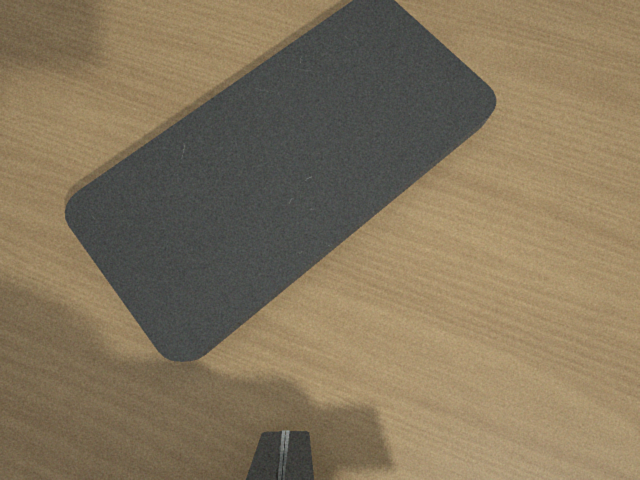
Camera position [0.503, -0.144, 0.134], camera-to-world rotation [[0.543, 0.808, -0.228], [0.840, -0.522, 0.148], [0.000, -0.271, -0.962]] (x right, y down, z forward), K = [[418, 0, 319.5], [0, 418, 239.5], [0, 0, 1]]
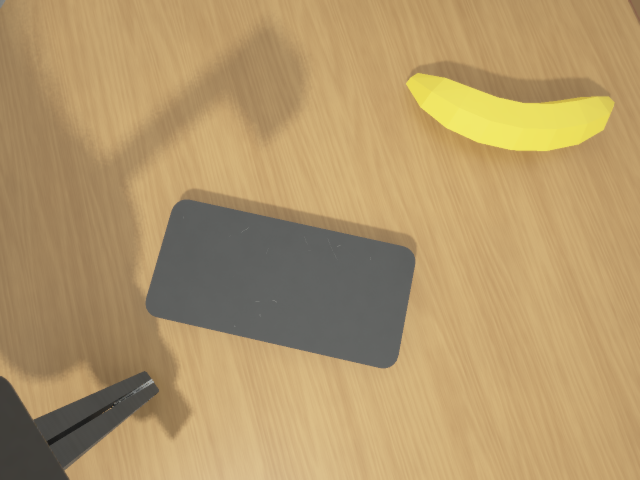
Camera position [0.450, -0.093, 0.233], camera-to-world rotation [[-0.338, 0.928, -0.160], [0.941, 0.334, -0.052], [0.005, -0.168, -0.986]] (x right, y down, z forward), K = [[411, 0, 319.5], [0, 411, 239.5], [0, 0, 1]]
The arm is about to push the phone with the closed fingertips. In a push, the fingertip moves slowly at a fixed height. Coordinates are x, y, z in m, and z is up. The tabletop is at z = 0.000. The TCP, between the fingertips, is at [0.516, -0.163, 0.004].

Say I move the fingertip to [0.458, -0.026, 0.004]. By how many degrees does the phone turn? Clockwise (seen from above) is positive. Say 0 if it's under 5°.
0
